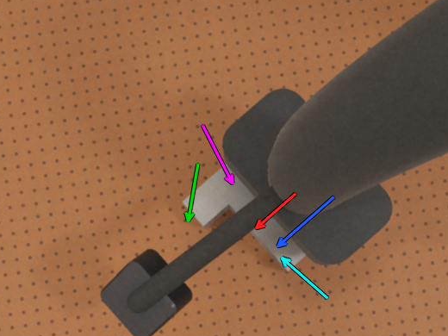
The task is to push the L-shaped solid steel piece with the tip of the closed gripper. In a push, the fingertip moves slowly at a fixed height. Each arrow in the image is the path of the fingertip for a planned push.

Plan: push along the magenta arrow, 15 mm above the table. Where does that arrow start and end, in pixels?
From (202, 125) to (232, 182)

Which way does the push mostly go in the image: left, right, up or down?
down

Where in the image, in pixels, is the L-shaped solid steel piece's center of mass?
(247, 214)

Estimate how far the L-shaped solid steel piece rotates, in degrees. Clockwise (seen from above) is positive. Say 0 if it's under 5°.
0
